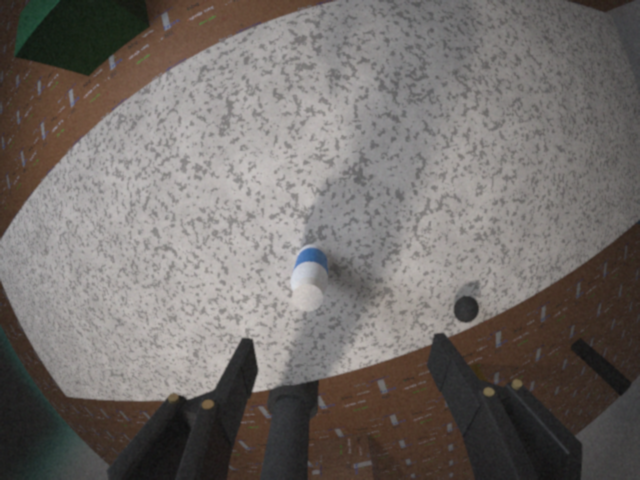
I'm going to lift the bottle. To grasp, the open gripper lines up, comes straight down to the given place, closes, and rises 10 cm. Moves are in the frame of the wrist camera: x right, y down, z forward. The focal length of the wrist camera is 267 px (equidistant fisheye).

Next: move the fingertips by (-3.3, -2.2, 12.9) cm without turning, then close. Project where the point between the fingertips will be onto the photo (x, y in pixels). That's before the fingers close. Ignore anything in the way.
(299, 278)

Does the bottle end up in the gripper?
Yes.
